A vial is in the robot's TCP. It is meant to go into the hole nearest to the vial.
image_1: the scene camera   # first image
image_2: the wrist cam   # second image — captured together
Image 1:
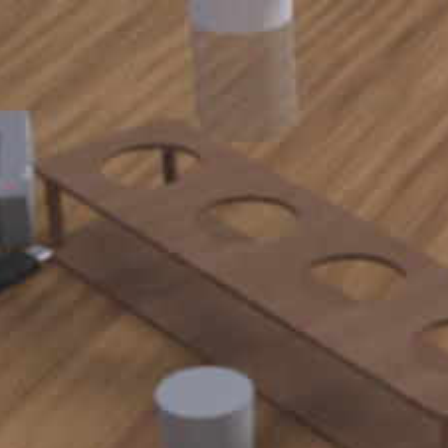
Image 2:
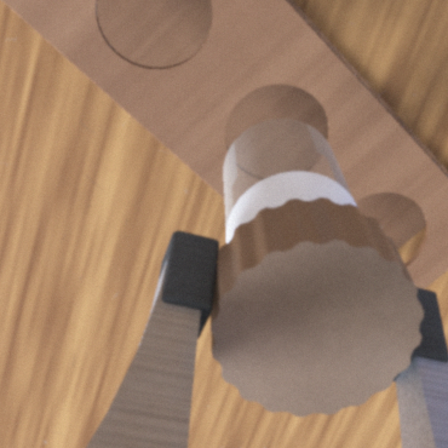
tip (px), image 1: (247, 121)
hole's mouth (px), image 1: (246, 219)
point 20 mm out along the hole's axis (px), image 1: (242, 157)
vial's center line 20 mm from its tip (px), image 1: (243, 55)
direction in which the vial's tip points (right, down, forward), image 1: [-0.01, 0.80, 0.60]
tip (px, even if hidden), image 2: (279, 169)
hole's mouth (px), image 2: (277, 134)
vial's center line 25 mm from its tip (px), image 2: (290, 216)
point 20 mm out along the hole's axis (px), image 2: (284, 161)
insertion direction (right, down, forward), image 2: [-0.11, -0.38, 0.92]
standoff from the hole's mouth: 3.3 cm
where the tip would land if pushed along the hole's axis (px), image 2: (268, 124)
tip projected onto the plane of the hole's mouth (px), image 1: (254, 224)
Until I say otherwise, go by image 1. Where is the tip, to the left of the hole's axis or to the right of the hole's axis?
right
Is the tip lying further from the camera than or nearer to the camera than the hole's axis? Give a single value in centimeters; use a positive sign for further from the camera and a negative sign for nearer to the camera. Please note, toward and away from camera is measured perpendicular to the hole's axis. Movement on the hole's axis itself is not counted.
-0.4
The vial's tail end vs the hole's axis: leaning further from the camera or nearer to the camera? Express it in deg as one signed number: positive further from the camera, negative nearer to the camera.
0
